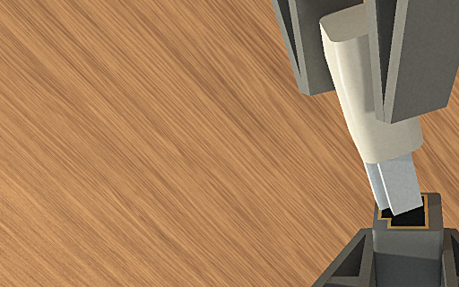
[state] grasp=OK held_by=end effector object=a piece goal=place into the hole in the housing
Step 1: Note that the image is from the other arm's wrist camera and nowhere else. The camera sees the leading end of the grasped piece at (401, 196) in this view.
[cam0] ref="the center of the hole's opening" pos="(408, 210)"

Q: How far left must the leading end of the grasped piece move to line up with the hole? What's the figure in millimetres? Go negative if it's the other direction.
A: -1.5

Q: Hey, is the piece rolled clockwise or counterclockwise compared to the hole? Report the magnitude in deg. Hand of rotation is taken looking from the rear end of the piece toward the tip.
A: Counterclockwise, 17°

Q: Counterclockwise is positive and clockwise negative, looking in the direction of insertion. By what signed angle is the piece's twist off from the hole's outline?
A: +17°

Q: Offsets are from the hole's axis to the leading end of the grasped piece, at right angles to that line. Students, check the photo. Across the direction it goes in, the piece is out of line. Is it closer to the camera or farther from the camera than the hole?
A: Farther

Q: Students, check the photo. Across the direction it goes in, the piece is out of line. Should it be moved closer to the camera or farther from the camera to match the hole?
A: Closer

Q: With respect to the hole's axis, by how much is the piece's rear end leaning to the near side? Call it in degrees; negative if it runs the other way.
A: +5

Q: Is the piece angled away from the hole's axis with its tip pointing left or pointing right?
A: Right

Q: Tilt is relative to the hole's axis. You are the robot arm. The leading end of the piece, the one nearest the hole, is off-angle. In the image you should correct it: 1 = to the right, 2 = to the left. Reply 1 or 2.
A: 2

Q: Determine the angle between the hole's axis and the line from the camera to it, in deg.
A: 57°

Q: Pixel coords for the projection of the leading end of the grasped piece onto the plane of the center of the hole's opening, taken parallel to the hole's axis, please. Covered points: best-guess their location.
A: (401, 208)
